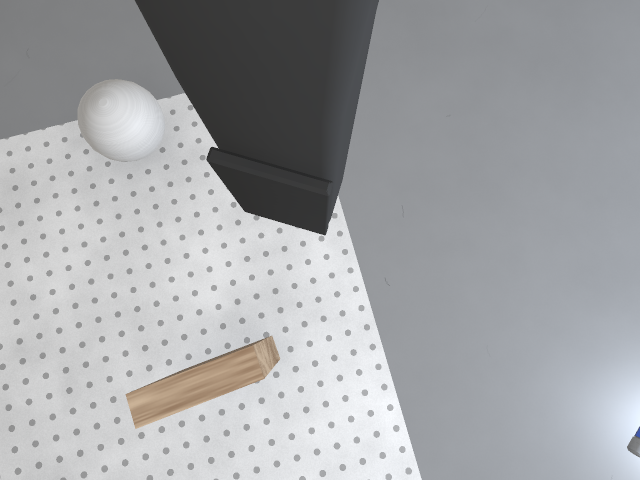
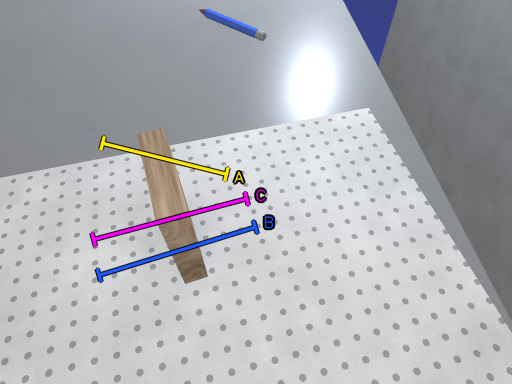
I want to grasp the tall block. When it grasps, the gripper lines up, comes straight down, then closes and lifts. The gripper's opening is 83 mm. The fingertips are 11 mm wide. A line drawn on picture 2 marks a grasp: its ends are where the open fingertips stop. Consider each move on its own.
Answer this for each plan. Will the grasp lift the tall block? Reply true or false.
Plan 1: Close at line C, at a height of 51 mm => true
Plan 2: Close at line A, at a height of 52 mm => false
